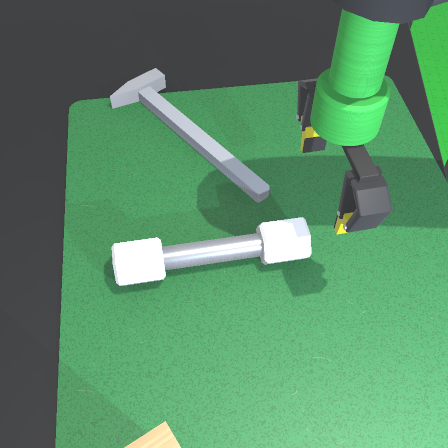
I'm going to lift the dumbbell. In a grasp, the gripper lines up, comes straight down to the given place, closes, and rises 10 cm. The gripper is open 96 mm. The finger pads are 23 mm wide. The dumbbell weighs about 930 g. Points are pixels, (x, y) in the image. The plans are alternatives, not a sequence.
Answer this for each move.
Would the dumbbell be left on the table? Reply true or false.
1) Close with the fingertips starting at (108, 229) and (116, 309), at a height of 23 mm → true
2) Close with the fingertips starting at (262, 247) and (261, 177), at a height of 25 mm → true
